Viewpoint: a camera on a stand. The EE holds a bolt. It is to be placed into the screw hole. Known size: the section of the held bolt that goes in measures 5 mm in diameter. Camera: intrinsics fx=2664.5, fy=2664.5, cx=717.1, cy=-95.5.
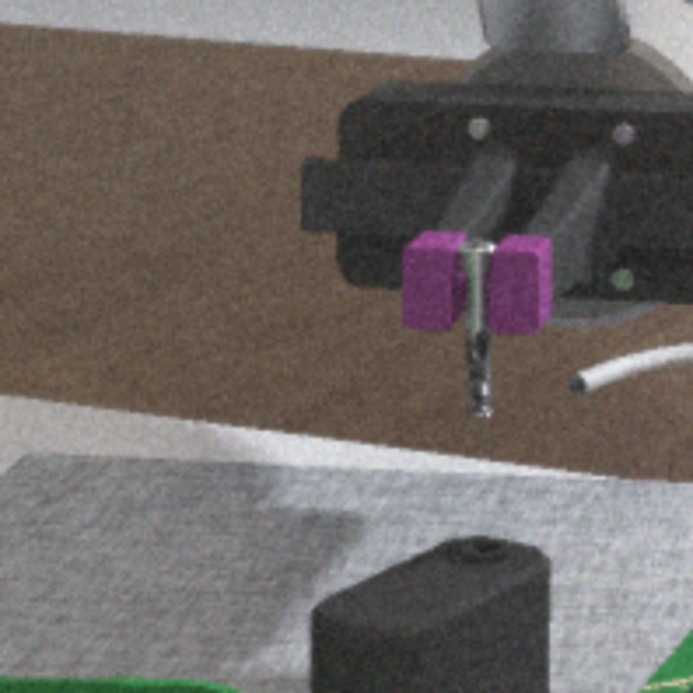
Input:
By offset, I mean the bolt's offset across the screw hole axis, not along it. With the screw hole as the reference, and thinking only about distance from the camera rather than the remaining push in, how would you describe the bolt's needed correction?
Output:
Further from the camera
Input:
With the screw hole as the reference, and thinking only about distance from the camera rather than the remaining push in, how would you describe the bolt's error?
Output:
Closer to the camera than the target
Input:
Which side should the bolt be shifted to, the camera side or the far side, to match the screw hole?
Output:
The far side, 5.9 mm.
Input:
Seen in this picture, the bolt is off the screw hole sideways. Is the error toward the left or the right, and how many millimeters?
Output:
Toward the left, 1.3 mm
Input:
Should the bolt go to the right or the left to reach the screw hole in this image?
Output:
The right
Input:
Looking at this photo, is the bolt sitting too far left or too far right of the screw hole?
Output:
It's sitting too far left.
